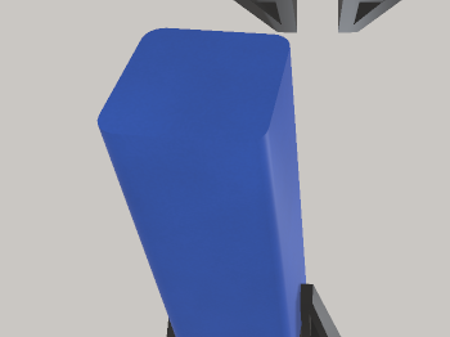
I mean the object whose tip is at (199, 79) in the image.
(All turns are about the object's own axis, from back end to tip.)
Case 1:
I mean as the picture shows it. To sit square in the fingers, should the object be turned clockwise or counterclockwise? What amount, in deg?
Counterclockwise, 6°
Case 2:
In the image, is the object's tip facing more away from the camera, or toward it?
Toward
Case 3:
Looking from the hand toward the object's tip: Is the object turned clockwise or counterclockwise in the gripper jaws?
Counterclockwise
